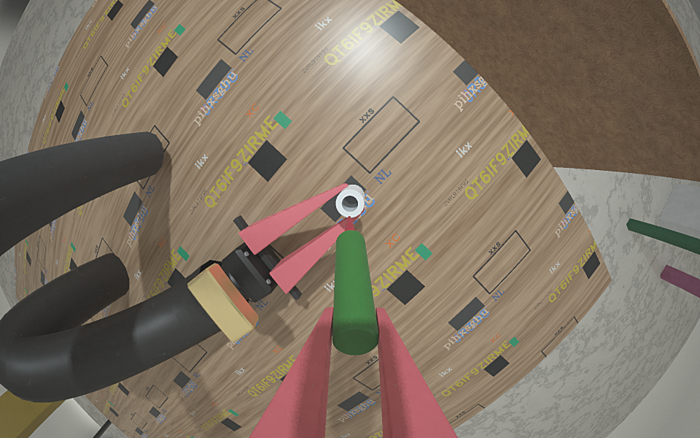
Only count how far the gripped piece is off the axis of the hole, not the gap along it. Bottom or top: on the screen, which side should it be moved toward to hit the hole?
top
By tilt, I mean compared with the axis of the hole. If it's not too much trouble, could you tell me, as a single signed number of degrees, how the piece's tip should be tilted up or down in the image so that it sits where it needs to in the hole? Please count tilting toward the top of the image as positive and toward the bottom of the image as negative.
-12.6°
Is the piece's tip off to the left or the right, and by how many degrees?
The left, 4.4°
